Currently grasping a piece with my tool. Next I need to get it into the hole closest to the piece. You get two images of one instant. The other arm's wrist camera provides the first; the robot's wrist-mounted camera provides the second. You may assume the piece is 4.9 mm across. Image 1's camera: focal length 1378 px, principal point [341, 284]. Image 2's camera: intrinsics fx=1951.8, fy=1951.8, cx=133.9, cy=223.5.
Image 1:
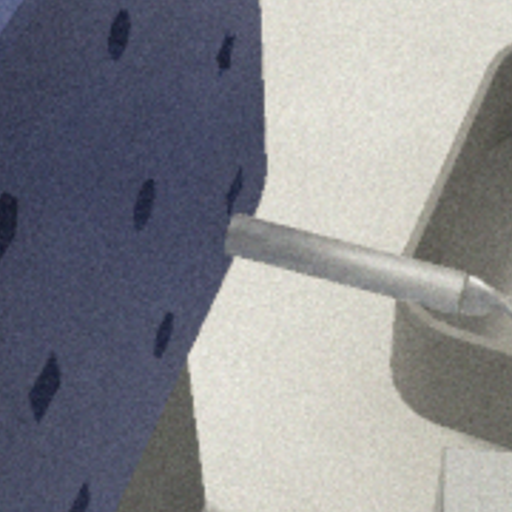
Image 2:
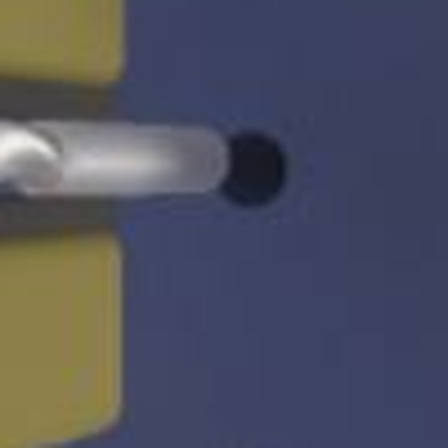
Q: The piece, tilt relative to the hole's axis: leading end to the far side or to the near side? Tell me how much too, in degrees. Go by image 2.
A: 0°
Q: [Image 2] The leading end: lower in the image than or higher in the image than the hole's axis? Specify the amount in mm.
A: 0.8 mm higher
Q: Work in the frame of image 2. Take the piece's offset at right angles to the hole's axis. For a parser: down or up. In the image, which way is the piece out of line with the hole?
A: up
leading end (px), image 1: [228, 232]
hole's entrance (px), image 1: [144, 205]
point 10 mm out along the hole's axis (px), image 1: [224, 225]
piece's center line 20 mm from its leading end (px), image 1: [393, 276]
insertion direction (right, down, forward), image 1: [-0.95, -0.25, 0.17]
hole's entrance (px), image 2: [250, 169]
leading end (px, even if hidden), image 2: [201, 160]
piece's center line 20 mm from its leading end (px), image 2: [93, 158]
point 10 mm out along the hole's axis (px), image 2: [205, 170]
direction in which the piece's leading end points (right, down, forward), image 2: [0.40, -0.03, 0.92]
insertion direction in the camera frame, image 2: [0.40, -0.03, 0.92]
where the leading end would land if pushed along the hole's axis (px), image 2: [249, 160]
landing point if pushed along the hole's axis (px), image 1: [141, 209]
